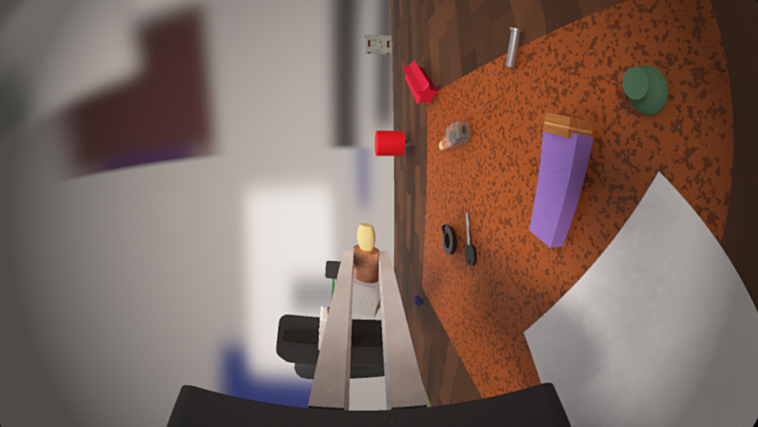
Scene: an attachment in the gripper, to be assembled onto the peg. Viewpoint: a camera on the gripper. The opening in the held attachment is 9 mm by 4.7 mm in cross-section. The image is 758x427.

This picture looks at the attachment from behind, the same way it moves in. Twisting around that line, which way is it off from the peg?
Clockwise.
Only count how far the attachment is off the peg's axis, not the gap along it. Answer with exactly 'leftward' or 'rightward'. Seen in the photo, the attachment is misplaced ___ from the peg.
rightward
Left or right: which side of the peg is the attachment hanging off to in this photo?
right
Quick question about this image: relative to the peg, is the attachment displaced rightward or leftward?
It's displaced rightward.
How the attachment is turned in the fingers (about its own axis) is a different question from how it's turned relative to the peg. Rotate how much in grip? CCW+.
+20°
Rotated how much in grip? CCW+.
-20°
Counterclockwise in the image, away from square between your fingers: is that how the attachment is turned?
No
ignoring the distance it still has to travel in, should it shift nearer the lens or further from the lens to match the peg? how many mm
further from the lens, 4.4 mm
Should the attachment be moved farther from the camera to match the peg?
Yes
